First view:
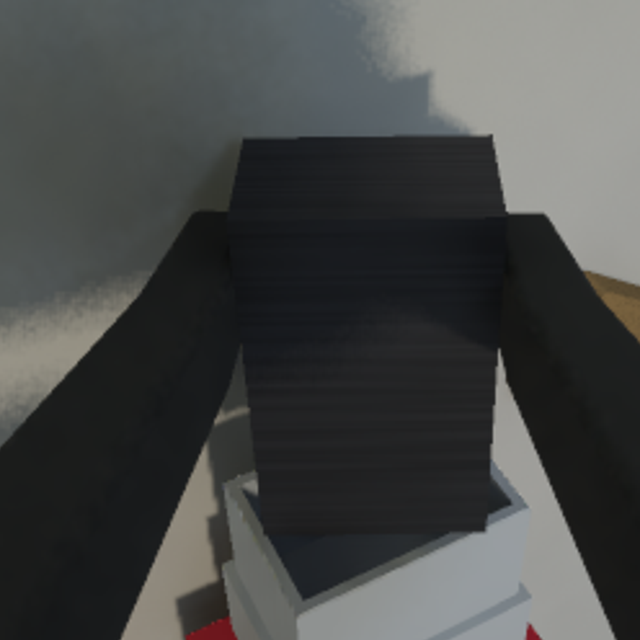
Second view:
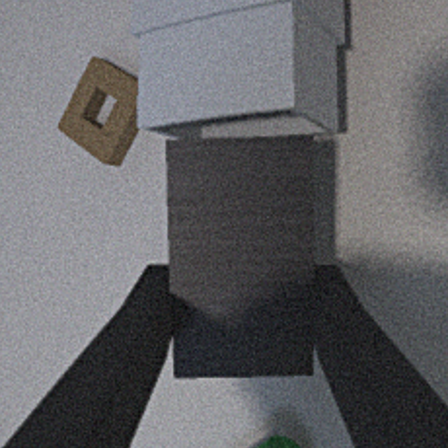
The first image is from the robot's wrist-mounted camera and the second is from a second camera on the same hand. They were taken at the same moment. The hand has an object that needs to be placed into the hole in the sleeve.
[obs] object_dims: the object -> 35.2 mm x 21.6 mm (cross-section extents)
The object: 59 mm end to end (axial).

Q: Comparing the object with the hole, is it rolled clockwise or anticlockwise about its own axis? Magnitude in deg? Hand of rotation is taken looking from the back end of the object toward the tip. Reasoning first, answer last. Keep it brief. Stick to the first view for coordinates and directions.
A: Across its tip, its midline runs from (269, 485) to (480, 482)
Matched to the hole, that would run from (277, 523) to (464, 447)
So it's rolled about 28° clockwise
Answer: clockwise, 28°
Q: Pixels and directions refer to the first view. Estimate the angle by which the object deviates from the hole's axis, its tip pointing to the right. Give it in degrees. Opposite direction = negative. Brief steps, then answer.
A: Tip at (374, 484)
50 mm back along its center line: (368, 232)
If it were straight, that would be at (375, 252)
The difference has a component of 6.6 px to the left
At about 7.33 px/mm, that's 6.6 / 7.33 = 0.9 mm
Its back end leans asin(0.9 / 50) = 1° that way, so its tip points to the right
Answer: 1
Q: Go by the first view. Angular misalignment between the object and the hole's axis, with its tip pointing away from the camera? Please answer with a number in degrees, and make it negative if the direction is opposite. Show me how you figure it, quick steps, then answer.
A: Tip at (374, 484)
50 mm back along its center line: (368, 232)
If it were straight, that would be at (375, 252)
The difference has a component of 22.3 px further from the camera
At about 4.65 px/mm, that's 22.3 / 4.65 = 4.8 mm
Its back end leans asin(4.8 / 50) = 6° that way, so its tip points nearer to the camera
Answer: -6
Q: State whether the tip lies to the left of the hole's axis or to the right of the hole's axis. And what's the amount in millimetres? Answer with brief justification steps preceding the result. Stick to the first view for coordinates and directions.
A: Tip at (374, 484), hole at (375, 494)
Gap along the axis ≈ 3.5 mm
Pushed straight in, it lands at (374, 496)
Its miss has a component of 0.6 px to the left
Scale that way ≈ 5.94 px/mm
Offset = 0.6 / 5.94 = 0.1 mm
Answer: left, 0.1 mm
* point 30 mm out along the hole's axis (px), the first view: (375, 371)
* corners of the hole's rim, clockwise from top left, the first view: (239, 485), (436, 404), (513, 503), (303, 601)
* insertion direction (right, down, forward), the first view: [-0.01, 0.74, 0.67]
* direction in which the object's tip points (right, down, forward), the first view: [0.01, 0.80, 0.60]
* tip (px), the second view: (239, 141)
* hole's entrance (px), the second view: (239, 128)
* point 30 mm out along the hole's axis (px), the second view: (239, 244)
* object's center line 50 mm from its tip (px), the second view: (243, 332)
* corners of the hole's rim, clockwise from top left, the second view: (148, 128), (288, 109), (327, 131), (201, 143)
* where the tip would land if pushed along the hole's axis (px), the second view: (239, 128)
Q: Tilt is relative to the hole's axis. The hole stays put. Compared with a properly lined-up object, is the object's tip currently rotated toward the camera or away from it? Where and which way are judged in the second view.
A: The tip is rotated 5° toward the camera.
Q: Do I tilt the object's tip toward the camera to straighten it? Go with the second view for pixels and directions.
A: No.
